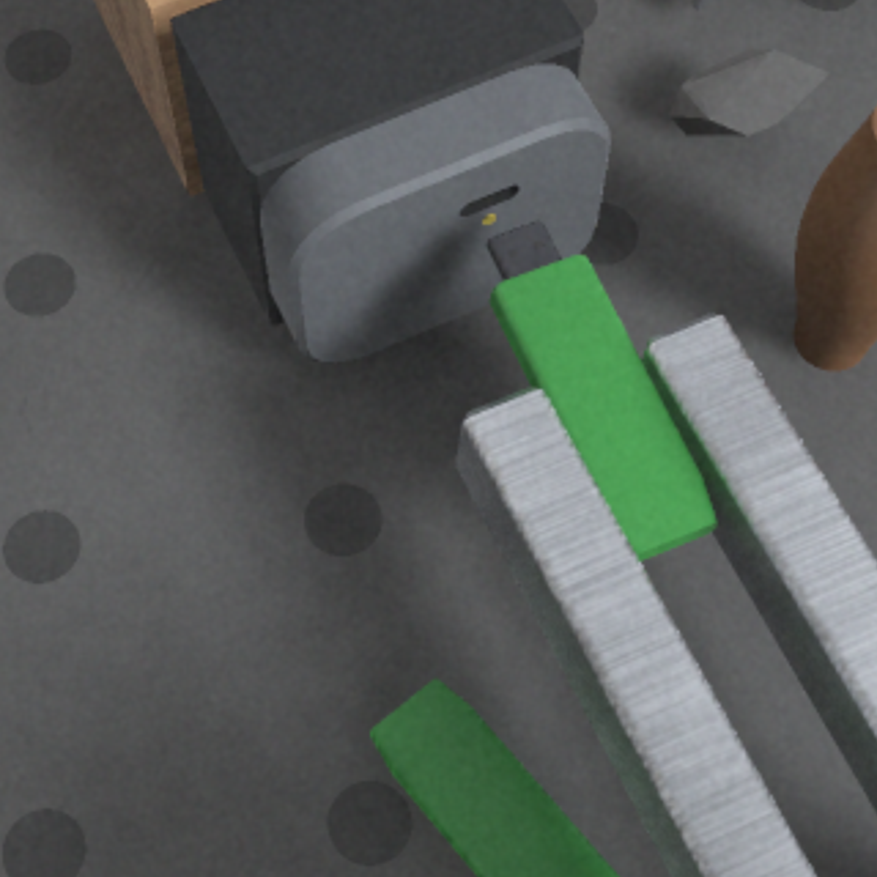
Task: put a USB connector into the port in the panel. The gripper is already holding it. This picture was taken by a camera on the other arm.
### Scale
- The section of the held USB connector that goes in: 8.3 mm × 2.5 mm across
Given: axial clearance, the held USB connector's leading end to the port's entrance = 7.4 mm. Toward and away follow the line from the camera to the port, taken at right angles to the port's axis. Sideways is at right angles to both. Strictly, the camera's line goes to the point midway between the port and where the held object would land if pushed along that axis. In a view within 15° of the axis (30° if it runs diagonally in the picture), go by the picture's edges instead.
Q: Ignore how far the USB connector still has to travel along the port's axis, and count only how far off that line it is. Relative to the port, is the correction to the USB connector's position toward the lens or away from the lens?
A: Away from the lens
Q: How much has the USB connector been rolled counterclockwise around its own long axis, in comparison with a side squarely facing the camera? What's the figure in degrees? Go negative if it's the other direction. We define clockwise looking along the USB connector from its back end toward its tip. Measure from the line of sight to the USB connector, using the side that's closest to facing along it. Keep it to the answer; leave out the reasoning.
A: -19
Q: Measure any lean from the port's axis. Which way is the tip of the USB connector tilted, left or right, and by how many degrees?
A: Right, 3 degrees
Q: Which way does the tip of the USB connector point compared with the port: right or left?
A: Right
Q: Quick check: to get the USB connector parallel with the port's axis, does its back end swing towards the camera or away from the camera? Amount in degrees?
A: towards, 3°
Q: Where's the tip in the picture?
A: [513, 232]
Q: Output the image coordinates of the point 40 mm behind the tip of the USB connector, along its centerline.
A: [649, 498]
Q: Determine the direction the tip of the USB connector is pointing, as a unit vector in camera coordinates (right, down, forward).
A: [-0.38, -0.85, 0.37]
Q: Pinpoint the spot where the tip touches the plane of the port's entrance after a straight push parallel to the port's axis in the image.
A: [488, 189]
